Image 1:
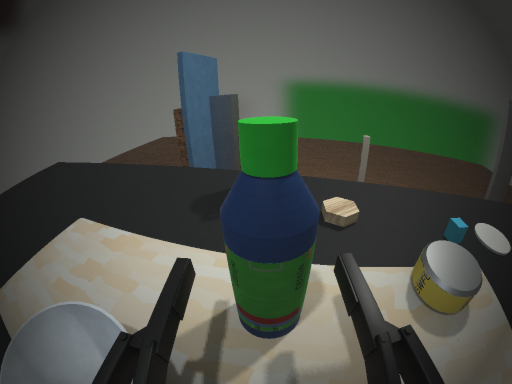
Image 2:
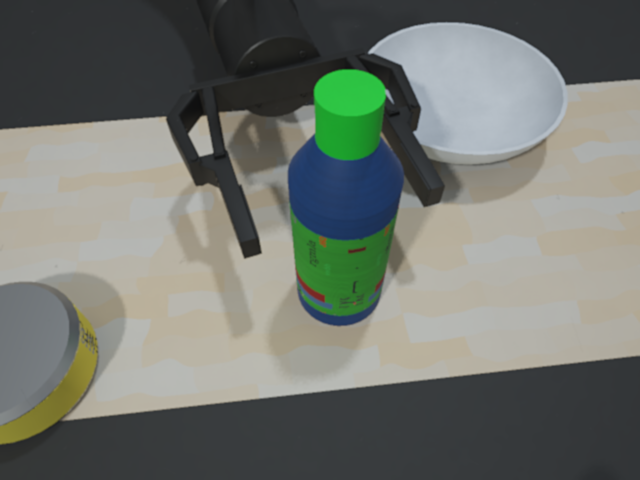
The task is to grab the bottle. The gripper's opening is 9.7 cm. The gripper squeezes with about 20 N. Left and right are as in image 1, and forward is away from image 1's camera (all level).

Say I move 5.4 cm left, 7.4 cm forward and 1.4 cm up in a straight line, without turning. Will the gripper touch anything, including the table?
Yes
